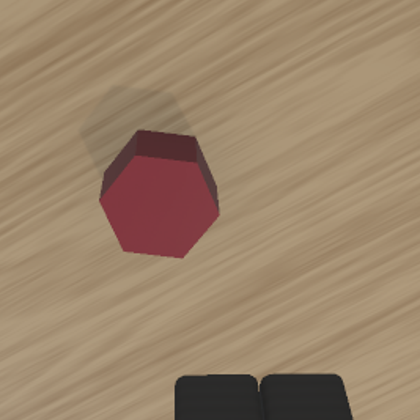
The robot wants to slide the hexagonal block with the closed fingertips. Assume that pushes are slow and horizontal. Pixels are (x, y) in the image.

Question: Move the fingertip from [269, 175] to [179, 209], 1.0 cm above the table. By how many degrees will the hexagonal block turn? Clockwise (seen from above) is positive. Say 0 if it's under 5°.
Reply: 30
